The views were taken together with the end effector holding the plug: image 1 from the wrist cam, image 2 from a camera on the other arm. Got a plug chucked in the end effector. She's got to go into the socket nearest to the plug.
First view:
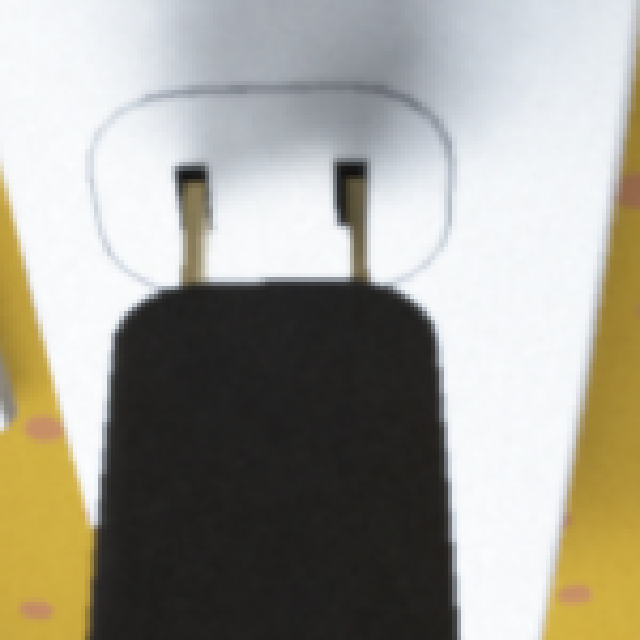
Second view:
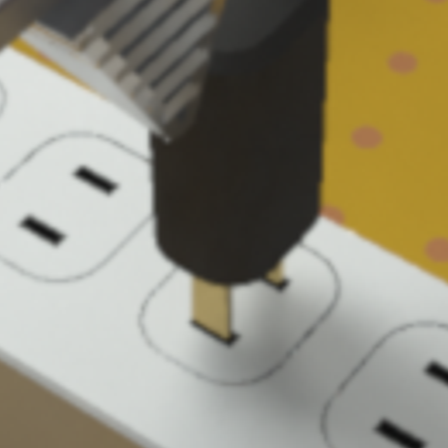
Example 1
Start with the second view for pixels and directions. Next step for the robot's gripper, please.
It's lined up and straight, so slide it straight in.
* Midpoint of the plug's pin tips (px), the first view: (277, 206)
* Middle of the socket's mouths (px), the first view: (272, 196)
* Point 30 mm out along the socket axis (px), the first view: (268, 488)
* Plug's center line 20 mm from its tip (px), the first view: (276, 391)
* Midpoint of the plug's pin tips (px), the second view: (238, 298)
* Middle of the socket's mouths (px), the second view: (240, 302)
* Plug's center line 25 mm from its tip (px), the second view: (238, 184)
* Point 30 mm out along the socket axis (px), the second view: (239, 163)
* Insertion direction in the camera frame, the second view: [-0.02, 0.65, 0.76]
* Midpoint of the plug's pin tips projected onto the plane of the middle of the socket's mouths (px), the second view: (238, 303)
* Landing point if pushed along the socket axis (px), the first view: (277, 196)
